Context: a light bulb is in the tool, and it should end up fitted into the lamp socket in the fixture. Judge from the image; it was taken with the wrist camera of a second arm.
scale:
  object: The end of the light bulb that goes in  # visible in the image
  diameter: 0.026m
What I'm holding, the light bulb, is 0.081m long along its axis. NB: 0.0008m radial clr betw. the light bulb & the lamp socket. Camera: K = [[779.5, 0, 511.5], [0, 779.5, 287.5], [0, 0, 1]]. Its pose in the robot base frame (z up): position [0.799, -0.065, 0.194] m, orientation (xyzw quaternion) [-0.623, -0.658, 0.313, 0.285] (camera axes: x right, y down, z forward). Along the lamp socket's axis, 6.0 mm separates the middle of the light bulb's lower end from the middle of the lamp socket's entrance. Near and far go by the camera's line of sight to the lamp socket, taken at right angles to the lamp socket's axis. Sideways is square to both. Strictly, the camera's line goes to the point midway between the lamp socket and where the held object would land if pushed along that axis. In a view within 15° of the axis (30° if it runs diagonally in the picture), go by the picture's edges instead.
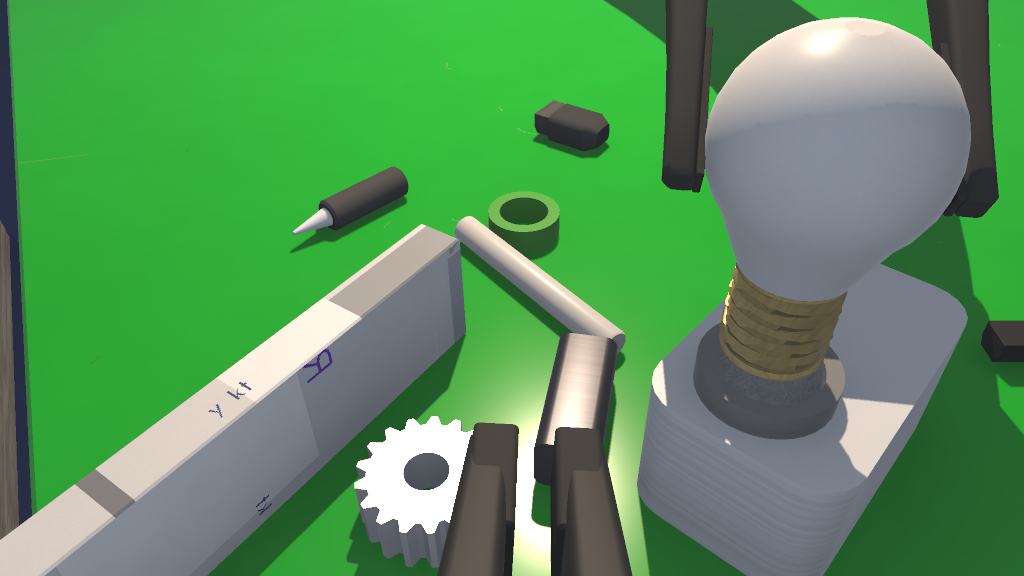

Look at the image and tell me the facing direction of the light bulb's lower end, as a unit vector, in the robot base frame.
[0.00, -0.02, -1.00]
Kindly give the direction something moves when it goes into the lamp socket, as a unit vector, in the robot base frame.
[0.00, 0.00, -1.00]
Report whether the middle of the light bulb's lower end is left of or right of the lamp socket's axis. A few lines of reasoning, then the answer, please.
Lower end at (769, 345), lamp socket at (769, 363)
Gap along the axis ≈ 6.0 mm
Pushed straight in, it lands at (764, 363)
Its miss has a component of 4.8 px left
Scale that way ≈ 4.17 px/mm
Offset = 4.8 / 4.17 = 1.2 mm
=> Left
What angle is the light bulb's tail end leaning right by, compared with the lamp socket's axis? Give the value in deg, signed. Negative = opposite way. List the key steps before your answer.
Lower end at (769, 345)
50 mm back along its center line: (821, 173)
If it were straight, that would be at (817, 172)
The difference has a component of 4.1 px right
At about 5.11 px/mm, that's 4.1 / 5.11 = 0.8 mm
Its tail end leans asin(0.8 / 50) = 1° that way, so its lower end points left
=> 1
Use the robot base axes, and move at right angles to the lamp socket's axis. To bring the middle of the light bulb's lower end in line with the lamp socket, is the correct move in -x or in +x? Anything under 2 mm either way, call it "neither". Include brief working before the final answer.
Move right ≈ 1.1 mm, along [0.35, 0.93, 0.00]
Move away from the camera ≈ 0.2 mm, along [-0.93, 0.35, 0.00]
x: 1.1 × 0.35 + 0.2 × -0.93 = 0.2 mm
=> neither
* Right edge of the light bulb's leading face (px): (818, 359)
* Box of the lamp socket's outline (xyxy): [714, 326, 826, 404]
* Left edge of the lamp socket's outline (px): (715, 348)
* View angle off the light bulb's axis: 48 degrees
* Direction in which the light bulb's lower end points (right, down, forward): [0.00, 0.77, 0.64]
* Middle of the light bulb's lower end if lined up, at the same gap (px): (774, 346)
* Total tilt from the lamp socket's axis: 1 degree
